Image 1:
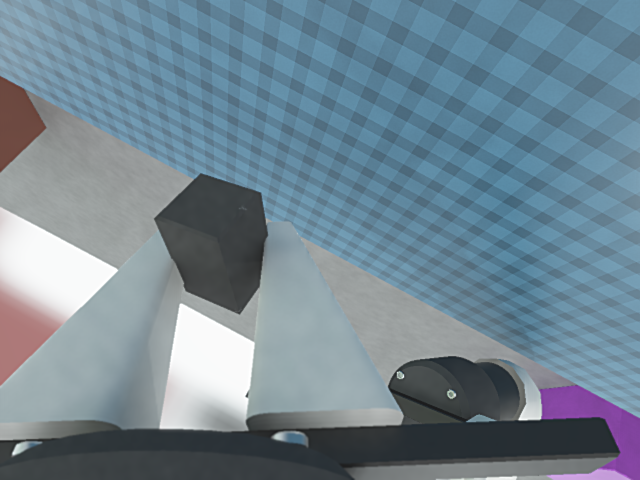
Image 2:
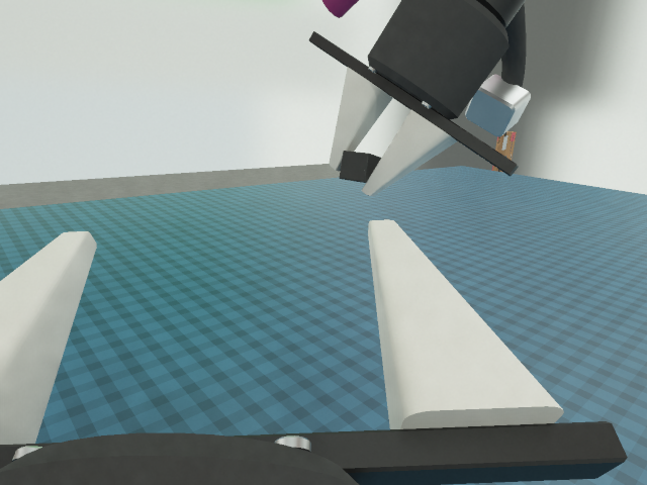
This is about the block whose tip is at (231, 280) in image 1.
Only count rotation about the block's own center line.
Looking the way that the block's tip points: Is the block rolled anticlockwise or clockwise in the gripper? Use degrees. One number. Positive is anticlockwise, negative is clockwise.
-28
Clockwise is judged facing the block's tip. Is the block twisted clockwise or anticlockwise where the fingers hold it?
anticlockwise
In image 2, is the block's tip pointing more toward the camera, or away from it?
toward
